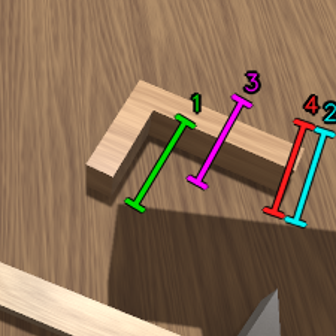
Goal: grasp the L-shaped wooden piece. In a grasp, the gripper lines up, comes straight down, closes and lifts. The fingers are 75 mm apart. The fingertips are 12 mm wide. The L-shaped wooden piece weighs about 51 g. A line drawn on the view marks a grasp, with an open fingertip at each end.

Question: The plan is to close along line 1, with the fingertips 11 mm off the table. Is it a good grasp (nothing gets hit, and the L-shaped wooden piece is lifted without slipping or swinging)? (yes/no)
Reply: no
